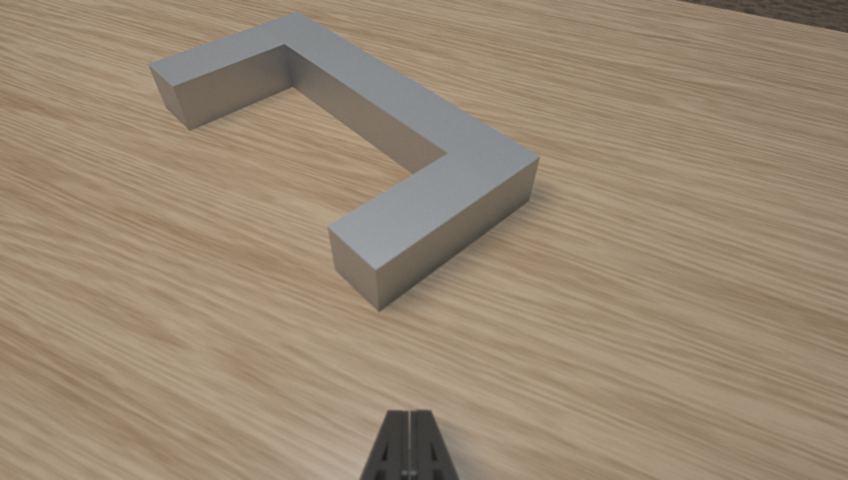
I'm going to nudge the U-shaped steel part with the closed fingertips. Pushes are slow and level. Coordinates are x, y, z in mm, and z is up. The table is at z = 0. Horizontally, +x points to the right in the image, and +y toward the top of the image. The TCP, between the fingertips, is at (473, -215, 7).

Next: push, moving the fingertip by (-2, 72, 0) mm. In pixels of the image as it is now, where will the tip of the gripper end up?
(406, 234)

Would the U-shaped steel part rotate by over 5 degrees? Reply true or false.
false

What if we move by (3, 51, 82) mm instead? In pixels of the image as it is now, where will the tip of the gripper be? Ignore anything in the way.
(428, 59)
